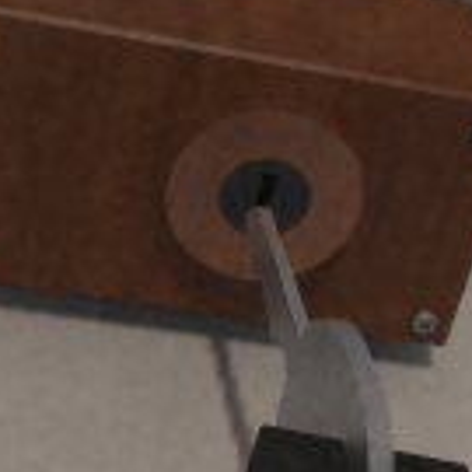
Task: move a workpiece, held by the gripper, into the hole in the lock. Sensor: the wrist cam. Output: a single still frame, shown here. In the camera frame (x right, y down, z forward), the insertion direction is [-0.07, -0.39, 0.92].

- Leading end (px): (253, 217)
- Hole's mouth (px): (264, 198)
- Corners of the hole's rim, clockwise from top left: (263, 173), (278, 175), (266, 222), (251, 220)
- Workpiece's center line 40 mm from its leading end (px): (318, 424)
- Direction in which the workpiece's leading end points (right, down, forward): [-0.22, -0.46, 0.86]
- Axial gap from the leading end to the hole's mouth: 4.3 mm
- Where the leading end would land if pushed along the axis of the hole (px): (251, 201)
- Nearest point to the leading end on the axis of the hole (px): (266, 213)
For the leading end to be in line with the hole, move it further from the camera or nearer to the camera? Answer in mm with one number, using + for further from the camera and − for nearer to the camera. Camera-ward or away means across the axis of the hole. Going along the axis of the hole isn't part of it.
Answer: -0.3
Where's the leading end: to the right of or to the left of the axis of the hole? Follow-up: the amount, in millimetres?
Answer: Left, 2.0 mm
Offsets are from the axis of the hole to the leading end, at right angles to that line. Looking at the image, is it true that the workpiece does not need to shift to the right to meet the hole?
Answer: No
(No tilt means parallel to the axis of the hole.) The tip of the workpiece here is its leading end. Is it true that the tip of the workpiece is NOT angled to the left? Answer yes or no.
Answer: no
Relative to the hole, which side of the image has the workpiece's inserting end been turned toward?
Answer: Left
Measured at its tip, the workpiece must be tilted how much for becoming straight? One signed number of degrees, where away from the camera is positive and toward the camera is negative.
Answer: +5°
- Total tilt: 10 degrees
